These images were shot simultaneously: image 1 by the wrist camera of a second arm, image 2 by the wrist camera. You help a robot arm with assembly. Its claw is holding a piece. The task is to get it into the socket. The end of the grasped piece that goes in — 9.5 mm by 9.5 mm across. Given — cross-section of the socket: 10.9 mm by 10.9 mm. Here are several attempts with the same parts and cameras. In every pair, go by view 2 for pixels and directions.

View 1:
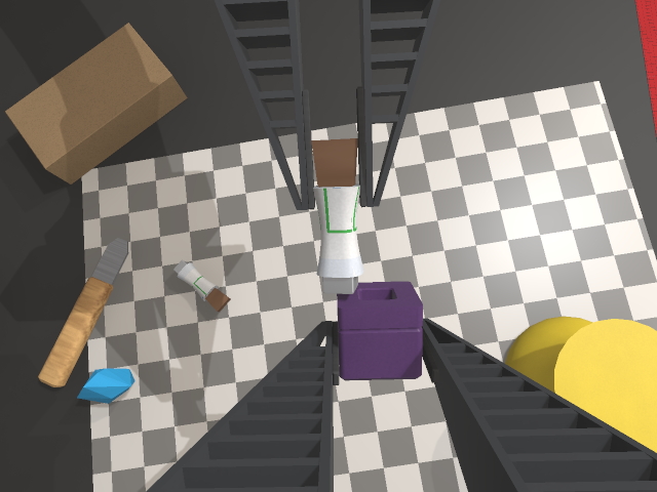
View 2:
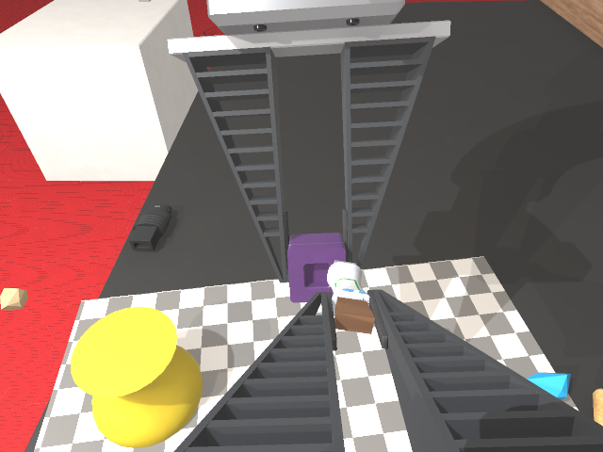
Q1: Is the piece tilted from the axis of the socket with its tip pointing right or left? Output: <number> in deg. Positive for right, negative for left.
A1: -1
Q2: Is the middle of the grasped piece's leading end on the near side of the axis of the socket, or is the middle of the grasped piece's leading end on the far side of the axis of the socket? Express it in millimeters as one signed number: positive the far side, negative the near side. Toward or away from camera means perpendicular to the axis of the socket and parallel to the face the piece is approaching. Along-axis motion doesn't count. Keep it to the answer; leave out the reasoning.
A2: -2.1
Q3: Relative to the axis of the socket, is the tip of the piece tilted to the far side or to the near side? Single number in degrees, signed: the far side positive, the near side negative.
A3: 0
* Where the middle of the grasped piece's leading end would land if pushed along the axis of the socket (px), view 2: (342, 269)
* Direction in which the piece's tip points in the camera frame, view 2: [0.02, -0.29, 0.96]
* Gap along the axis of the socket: 2.7 mm

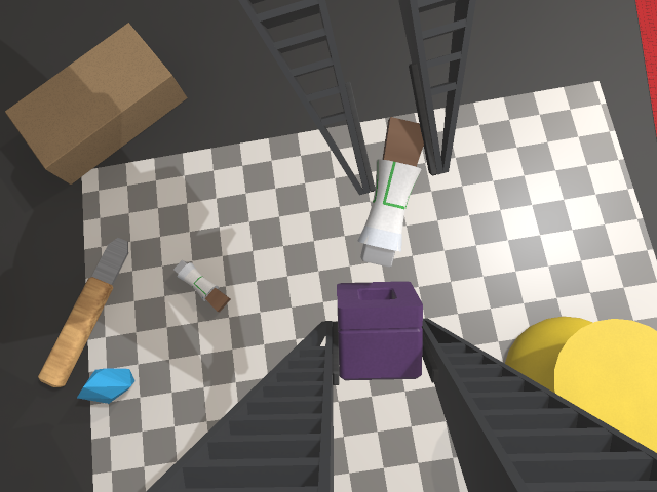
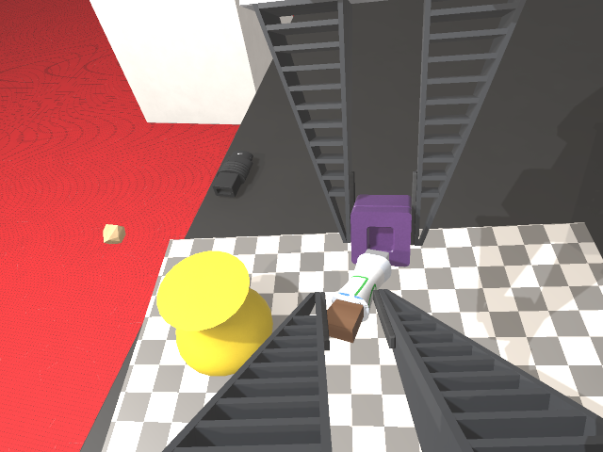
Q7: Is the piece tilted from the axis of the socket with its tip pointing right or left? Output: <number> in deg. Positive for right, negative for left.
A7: +13
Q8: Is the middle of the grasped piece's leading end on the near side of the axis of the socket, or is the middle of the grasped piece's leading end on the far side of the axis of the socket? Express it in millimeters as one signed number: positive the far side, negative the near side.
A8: +5.2
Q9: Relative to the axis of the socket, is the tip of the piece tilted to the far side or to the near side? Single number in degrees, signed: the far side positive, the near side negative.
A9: -9
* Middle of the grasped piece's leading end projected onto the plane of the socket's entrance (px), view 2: (379, 250)
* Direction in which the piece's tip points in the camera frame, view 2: [0.46, -0.50, 0.74]
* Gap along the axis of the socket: 8.8 mm

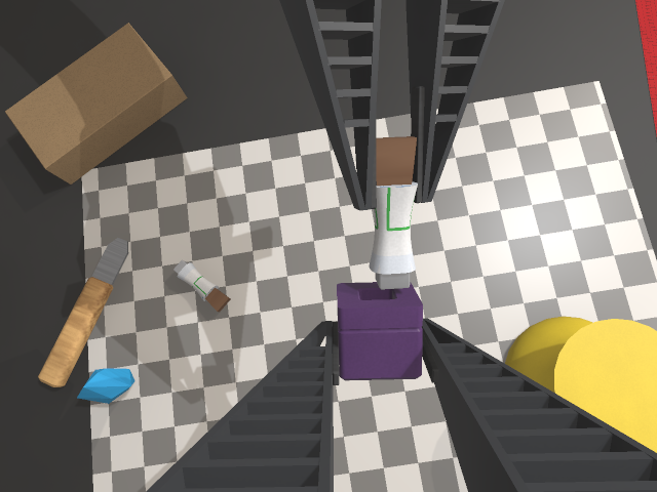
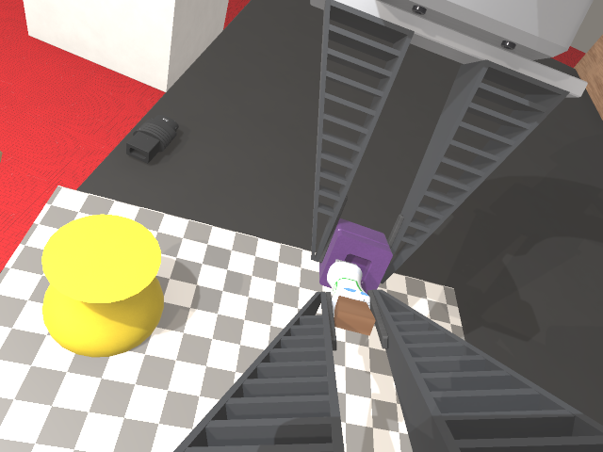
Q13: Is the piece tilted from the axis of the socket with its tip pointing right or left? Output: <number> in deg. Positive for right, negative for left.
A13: -2
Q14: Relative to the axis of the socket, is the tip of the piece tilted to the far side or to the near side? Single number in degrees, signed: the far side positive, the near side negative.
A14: +4
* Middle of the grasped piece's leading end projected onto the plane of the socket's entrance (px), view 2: (343, 268)
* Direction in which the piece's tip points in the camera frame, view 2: [0.02, -0.29, 0.96]
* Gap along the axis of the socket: 2.7 mm
